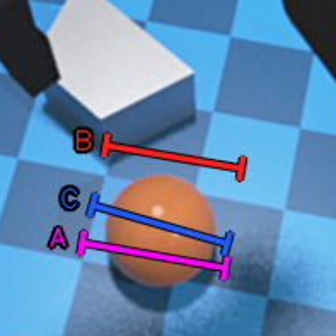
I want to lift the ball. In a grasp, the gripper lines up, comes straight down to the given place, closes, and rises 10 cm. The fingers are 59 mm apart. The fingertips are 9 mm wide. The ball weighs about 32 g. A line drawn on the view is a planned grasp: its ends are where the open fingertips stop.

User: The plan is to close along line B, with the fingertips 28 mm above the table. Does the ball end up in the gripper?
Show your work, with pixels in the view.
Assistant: Open fingertips: (105, 145) and (241, 168)
Way in: clear.
Between the pads: nothing. They close 4 mm to the side of it.
Answer: No.
